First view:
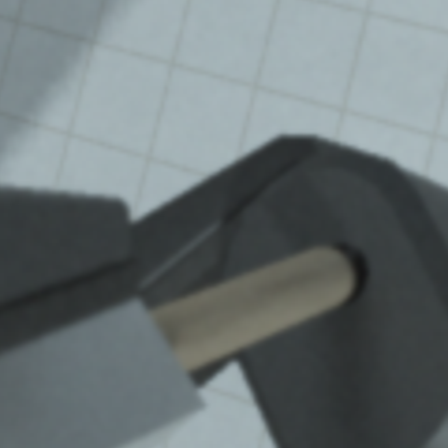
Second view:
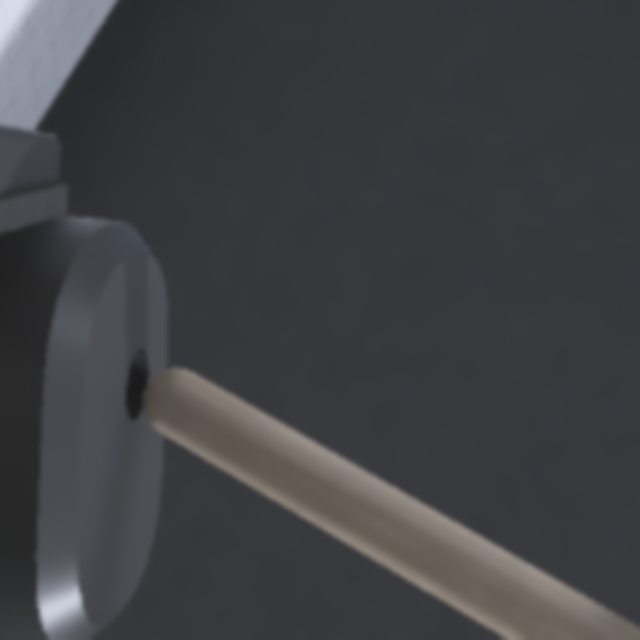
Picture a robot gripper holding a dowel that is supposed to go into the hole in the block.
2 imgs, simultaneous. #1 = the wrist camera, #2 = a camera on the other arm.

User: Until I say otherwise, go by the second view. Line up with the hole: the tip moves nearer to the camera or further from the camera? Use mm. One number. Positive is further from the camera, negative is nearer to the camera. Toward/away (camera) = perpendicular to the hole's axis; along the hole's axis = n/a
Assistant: 0.0

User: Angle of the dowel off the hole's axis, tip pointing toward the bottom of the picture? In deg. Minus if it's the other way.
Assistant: -21
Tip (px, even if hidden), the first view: (335, 272)
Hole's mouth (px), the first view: (341, 274)
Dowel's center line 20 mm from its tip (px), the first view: (211, 323)
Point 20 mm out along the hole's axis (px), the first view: (190, 221)
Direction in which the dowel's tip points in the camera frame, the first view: [0.47, 0.03, 0.88]
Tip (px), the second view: (149, 386)
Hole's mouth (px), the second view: (137, 384)
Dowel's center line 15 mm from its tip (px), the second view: (347, 501)
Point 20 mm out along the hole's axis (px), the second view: (436, 425)
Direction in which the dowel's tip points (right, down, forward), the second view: [-0.83, -0.37, 0.42]
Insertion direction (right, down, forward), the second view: [-0.94, -0.03, 0.35]
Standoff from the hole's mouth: 0.9 mm
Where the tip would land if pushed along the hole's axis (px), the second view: (137, 384)
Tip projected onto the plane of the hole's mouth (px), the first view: (341, 274)

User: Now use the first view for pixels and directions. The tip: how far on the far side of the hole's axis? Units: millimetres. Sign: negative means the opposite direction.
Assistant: 0.0
